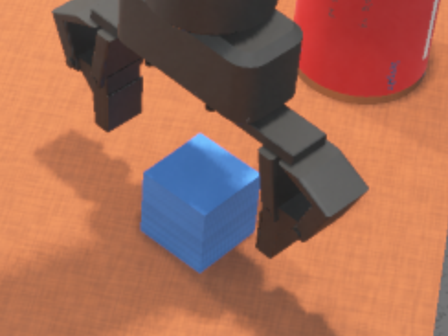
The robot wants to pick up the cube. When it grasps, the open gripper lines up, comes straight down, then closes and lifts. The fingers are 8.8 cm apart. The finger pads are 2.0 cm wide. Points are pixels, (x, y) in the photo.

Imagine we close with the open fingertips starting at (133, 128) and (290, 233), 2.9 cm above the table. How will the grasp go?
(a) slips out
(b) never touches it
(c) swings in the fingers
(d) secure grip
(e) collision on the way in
d
